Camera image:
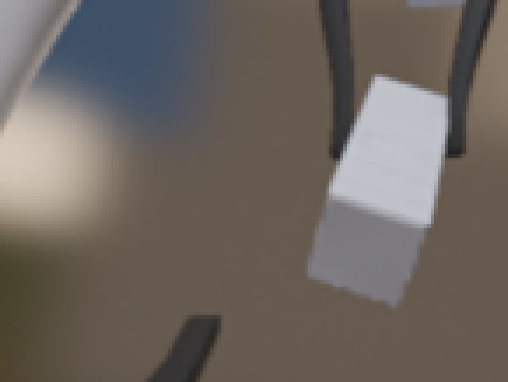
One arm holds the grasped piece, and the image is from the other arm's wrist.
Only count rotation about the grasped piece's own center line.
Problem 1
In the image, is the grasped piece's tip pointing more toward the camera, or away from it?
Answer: toward
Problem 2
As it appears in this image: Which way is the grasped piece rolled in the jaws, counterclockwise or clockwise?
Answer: clockwise
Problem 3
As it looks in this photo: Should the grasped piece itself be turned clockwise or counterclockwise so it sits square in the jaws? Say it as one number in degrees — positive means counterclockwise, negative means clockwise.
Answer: 21.5
